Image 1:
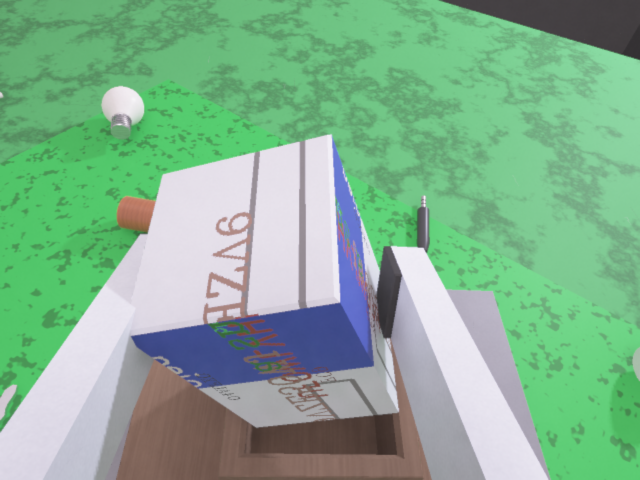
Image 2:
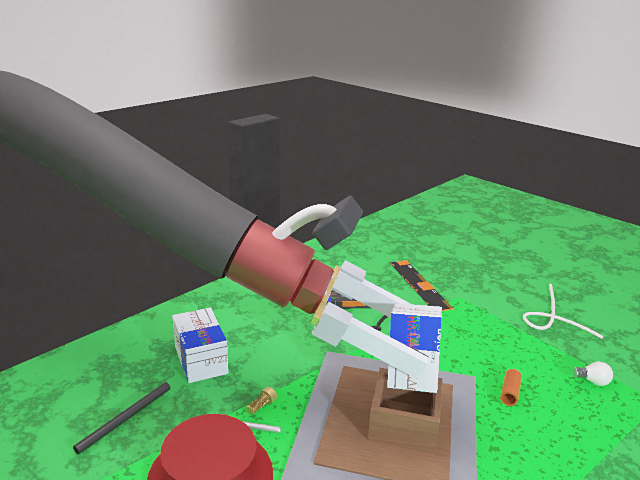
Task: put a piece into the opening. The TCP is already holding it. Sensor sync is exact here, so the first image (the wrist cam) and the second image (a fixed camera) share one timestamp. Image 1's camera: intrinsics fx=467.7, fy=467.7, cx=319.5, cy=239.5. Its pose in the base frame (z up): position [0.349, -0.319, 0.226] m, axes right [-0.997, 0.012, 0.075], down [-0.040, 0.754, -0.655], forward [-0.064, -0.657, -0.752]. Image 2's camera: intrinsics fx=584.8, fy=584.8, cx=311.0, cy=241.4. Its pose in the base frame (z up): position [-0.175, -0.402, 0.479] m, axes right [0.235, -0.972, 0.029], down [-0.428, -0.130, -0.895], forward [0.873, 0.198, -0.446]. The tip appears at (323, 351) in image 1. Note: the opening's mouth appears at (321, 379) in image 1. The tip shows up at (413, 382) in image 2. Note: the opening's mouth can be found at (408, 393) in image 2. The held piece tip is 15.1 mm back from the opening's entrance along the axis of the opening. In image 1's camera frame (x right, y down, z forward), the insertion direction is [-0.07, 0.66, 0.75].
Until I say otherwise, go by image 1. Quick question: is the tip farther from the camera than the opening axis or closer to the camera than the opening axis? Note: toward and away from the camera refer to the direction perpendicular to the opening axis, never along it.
farther
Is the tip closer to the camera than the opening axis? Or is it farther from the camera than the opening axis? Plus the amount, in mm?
farther, 4.0 mm
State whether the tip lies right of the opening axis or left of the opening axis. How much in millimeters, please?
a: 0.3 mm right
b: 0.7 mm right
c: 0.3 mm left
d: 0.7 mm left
d
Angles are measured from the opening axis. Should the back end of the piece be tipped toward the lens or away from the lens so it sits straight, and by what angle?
Away from the lens, 8°
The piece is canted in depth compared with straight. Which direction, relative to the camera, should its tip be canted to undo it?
Toward the camera
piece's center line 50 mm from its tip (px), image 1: (277, 286)
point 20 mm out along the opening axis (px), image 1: (325, 355)
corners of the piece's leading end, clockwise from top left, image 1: (266, 304), (381, 285), (396, 410), (259, 425)
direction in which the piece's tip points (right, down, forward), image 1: [0.28, 0.57, 0.77]
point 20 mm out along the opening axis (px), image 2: (409, 378)
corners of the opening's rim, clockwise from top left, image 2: (385, 372), (435, 381), (432, 415), (379, 405)
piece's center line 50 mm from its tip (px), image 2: (415, 337)
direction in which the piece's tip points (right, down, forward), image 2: [-0.04, 0.99, 0.09]
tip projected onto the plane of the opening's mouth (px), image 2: (411, 393)
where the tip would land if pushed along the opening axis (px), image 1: (320, 369)
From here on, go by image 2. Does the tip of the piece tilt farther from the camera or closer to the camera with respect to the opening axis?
closer
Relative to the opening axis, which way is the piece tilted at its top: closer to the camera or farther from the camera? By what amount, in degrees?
farther, 21 degrees
